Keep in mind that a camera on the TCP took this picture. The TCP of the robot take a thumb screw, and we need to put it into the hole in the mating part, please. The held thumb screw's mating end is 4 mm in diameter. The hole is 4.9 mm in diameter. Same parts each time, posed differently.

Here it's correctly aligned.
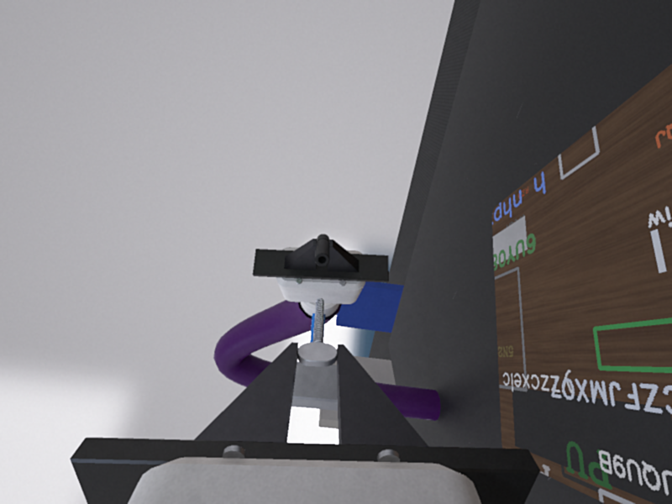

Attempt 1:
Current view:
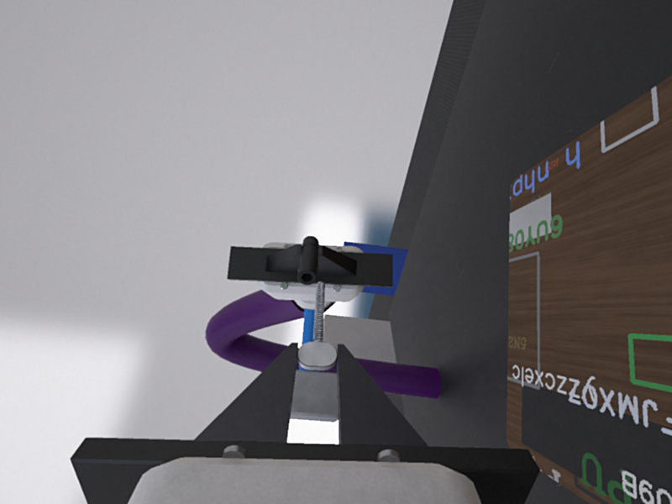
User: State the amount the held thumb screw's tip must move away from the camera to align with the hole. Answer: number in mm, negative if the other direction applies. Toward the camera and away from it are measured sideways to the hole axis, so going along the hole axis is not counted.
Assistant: -1.7

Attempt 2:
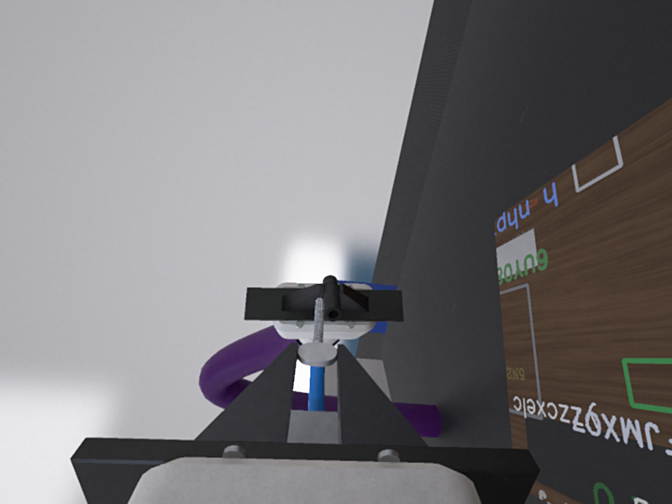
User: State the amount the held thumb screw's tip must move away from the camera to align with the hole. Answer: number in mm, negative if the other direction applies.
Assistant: 8.5

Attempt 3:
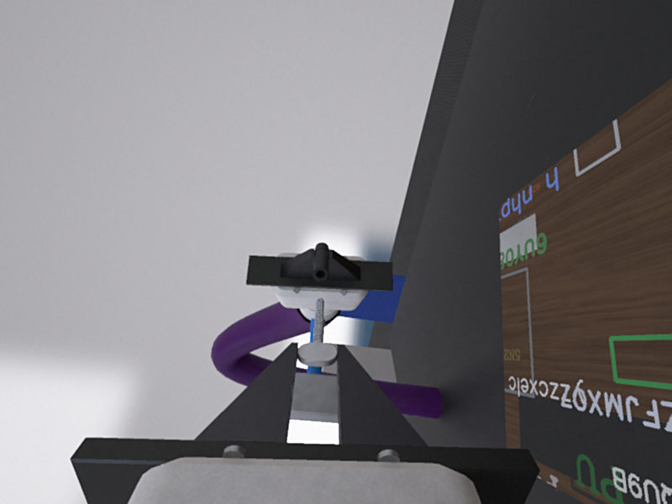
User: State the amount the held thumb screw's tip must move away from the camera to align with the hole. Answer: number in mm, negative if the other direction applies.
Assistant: -0.1

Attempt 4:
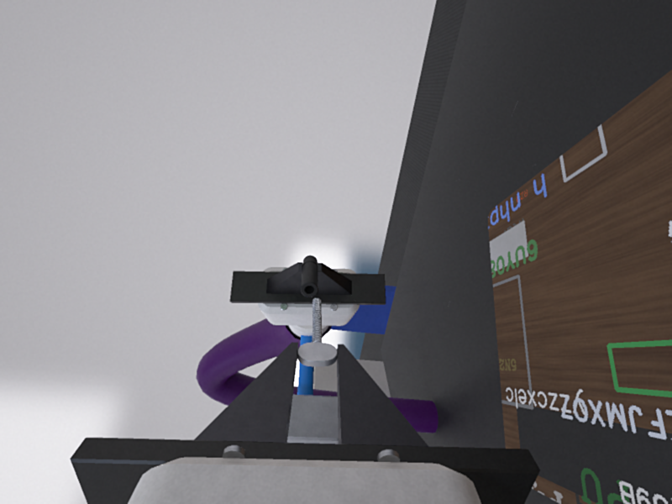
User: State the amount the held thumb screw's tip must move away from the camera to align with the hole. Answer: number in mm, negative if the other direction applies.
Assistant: 0.3

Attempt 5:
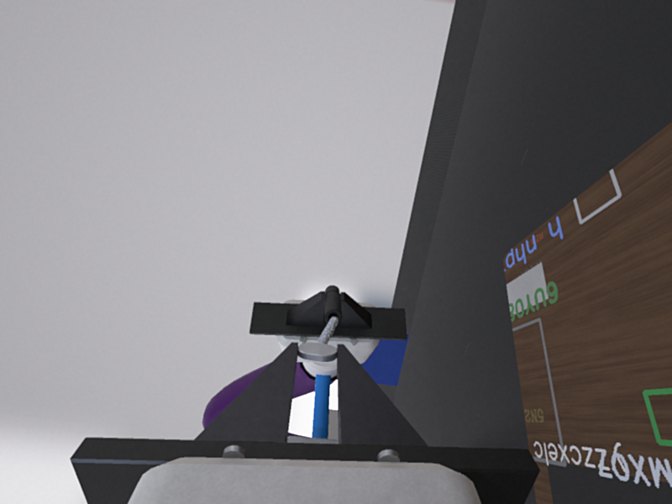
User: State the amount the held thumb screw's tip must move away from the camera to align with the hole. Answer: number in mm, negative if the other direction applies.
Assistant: 1.8

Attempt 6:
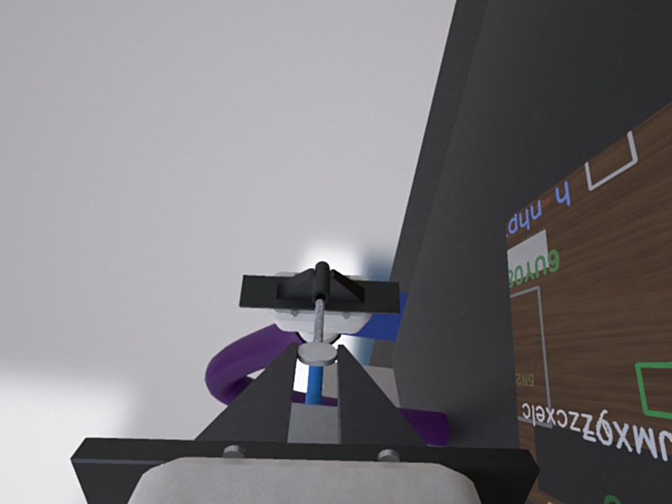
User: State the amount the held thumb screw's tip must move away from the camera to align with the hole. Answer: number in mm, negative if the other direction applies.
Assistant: -1.2

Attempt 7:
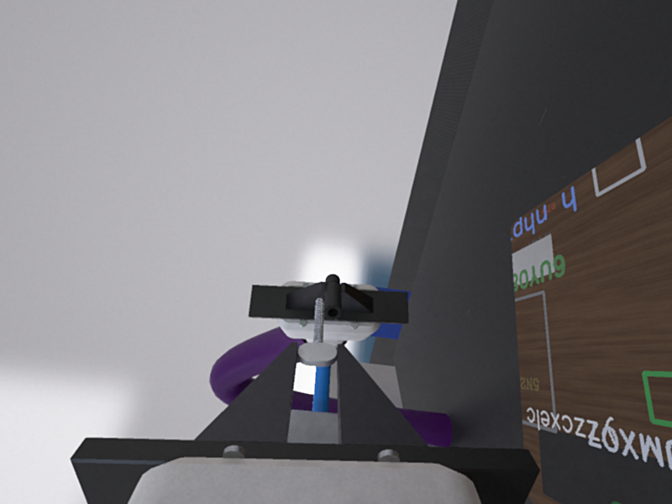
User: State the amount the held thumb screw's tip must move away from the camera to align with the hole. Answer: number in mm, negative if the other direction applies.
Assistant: 6.5
